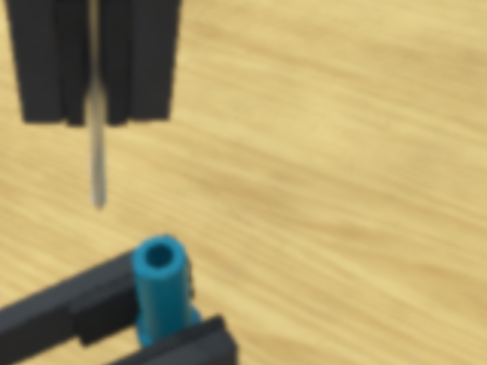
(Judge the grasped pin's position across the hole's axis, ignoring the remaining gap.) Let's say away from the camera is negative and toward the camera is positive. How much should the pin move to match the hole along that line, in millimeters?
+1.0 mm
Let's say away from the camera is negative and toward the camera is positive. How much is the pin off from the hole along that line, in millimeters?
-1.0 mm
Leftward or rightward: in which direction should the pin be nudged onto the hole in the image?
Rightward
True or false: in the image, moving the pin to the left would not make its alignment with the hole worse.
False
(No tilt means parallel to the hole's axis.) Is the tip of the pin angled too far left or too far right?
Too far left
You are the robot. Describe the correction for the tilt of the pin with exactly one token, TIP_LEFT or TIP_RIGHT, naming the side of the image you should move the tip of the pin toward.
TIP_RIGHT
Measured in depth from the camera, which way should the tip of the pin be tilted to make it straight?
Toward the camera
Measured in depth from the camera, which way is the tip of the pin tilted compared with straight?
Away from the camera
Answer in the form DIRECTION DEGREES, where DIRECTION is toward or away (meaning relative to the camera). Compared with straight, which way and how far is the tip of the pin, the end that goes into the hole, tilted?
away 13
